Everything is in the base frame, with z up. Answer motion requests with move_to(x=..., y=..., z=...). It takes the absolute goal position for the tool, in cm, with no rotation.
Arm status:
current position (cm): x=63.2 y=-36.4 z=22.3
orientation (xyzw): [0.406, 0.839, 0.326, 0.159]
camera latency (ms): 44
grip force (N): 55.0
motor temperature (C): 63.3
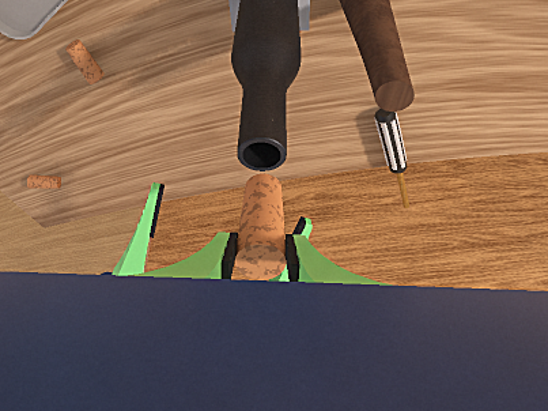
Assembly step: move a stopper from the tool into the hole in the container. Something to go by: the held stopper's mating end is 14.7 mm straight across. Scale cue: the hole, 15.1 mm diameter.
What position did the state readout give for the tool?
x=63.2 y=-36.4 z=22.3
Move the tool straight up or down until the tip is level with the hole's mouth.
move_to(x=63.2, y=-36.4, z=20.6)
